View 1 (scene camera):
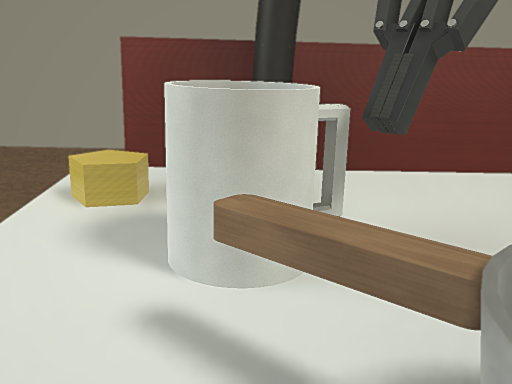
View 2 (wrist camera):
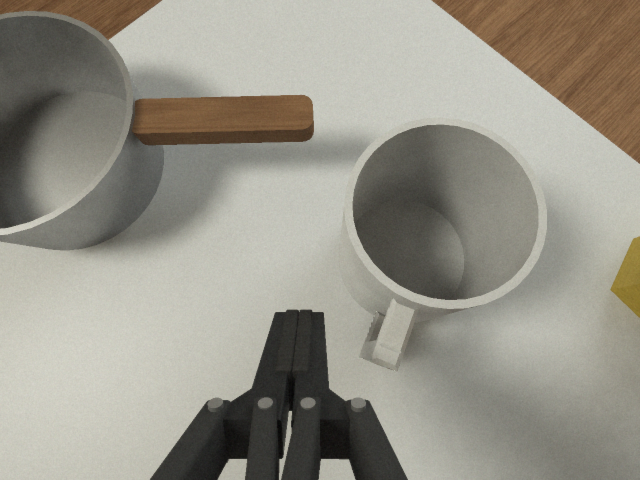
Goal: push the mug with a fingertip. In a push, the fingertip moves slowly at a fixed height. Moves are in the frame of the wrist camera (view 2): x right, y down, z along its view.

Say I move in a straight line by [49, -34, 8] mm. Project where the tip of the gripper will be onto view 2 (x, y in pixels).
[406, 249]

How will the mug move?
It slides along with almost no turn.

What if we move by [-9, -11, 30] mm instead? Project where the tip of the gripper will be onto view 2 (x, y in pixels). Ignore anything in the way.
[284, 294]

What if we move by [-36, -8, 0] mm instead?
[218, 308]
